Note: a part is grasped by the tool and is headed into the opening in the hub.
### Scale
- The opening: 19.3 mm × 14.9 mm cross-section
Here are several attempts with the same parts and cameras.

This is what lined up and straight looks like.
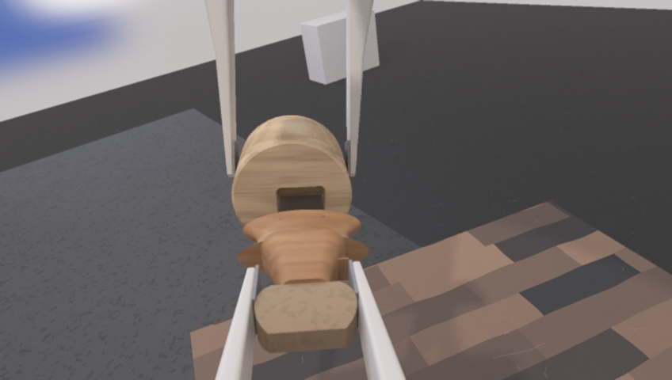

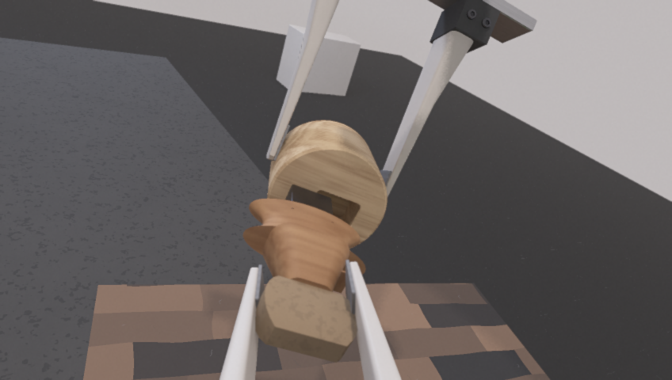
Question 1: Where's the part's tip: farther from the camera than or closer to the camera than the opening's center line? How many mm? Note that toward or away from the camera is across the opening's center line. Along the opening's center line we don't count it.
7 mm closer
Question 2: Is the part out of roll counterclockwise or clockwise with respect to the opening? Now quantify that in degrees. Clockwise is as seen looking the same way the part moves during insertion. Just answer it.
0°
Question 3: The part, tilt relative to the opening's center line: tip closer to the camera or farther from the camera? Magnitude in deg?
3° closer
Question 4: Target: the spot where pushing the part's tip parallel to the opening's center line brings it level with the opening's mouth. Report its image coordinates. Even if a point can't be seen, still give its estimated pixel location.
[306, 201]

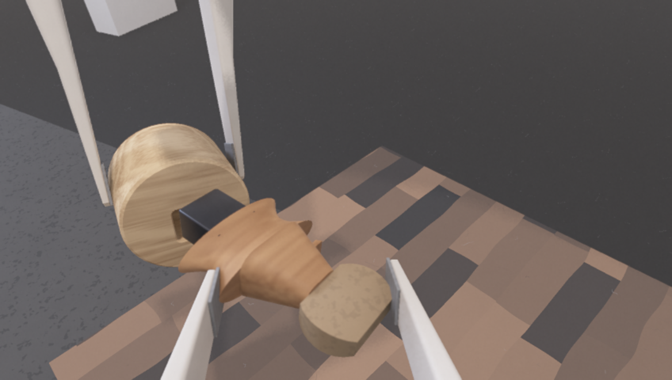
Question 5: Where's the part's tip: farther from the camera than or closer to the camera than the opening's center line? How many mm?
14 mm closer
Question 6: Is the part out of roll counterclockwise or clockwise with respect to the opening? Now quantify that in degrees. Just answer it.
0°
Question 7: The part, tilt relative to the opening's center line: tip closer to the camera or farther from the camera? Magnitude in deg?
14° closer
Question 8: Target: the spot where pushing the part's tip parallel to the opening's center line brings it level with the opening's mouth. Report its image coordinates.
[189, 193]
